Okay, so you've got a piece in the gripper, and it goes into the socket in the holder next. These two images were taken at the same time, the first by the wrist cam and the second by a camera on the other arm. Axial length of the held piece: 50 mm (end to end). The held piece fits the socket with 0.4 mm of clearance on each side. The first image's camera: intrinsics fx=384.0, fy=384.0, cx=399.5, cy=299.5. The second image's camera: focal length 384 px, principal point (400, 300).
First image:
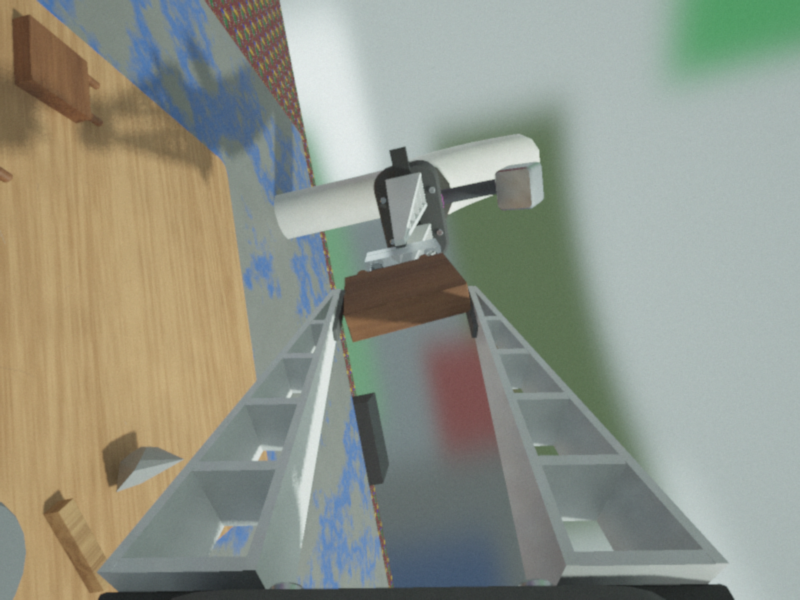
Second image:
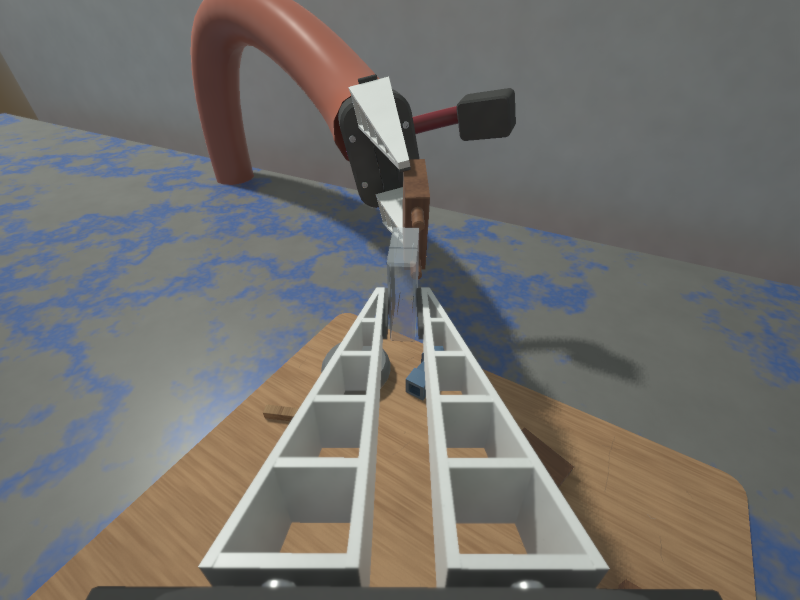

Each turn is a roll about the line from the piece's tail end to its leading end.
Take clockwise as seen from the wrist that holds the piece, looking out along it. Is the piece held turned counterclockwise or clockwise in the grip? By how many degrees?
11.4° counterclockwise
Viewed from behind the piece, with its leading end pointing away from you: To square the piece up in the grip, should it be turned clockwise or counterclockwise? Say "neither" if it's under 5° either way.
Clockwise
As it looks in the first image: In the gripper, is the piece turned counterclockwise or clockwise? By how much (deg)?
11.4° counterclockwise
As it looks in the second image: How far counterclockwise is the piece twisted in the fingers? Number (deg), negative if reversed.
-11.4
